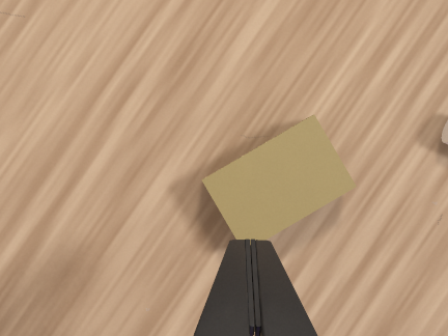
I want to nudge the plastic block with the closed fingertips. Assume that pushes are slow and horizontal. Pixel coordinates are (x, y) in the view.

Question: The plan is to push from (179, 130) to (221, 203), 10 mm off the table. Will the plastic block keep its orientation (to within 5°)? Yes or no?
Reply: No
